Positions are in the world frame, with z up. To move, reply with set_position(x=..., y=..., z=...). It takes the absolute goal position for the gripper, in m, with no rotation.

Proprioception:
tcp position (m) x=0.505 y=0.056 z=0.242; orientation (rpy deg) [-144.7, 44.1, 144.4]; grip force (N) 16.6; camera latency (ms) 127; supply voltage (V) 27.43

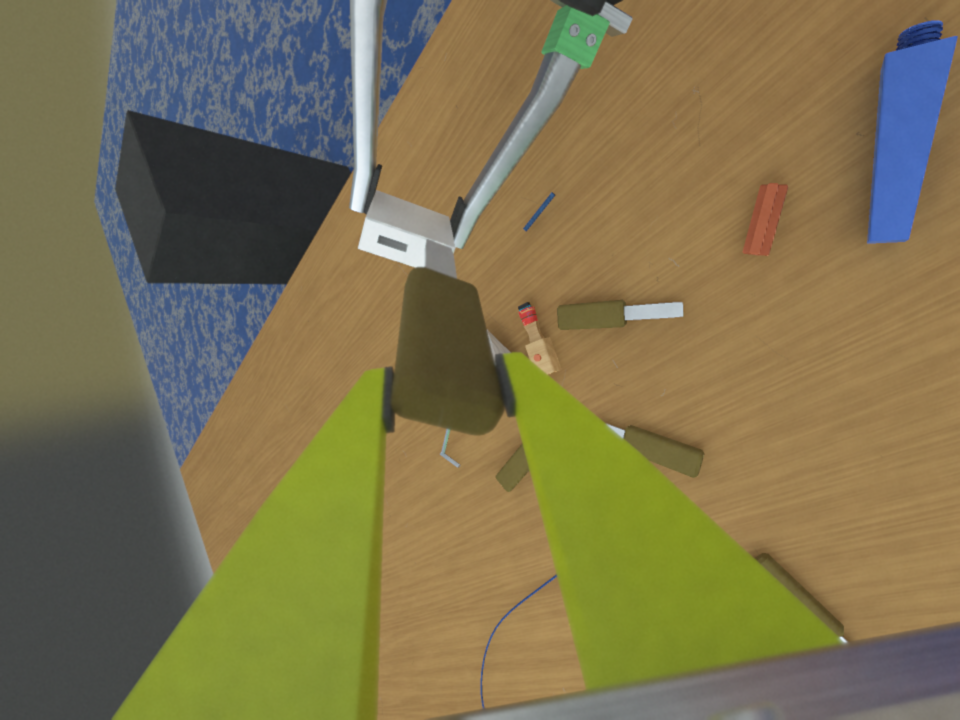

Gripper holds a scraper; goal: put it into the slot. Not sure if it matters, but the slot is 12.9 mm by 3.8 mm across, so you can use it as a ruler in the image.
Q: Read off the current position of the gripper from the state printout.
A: x=0.505 y=0.056 z=0.242
